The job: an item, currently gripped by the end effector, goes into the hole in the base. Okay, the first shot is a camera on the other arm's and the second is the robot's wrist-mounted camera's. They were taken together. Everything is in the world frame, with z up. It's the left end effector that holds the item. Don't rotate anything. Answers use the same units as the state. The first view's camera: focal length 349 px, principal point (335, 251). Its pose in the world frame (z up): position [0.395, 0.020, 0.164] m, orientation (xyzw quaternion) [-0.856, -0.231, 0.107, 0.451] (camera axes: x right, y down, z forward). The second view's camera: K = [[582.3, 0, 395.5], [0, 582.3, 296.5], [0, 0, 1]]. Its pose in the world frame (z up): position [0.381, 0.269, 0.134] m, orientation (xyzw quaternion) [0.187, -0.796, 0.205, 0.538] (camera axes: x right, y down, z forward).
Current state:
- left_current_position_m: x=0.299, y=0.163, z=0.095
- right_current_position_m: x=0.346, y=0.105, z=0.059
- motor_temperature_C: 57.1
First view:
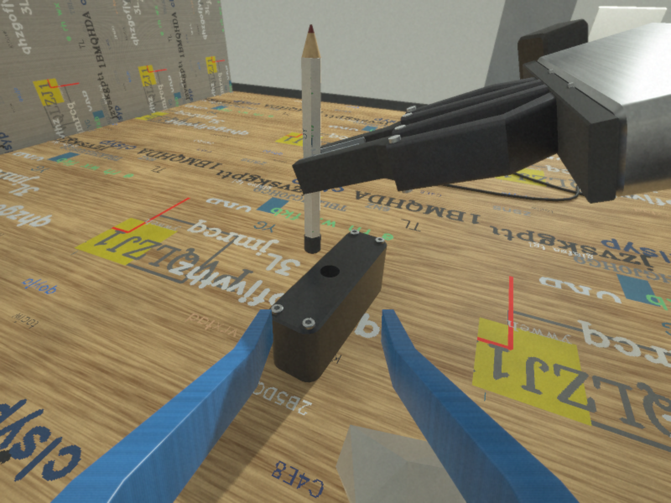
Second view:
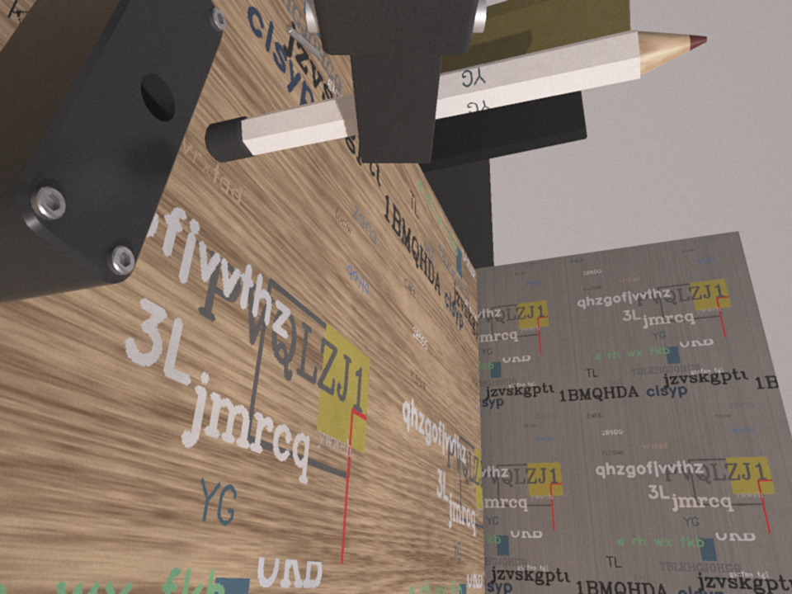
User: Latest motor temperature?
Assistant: 57.1 C
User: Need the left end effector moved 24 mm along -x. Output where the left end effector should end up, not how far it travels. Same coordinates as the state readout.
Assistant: x=0.275, y=0.163, z=0.095
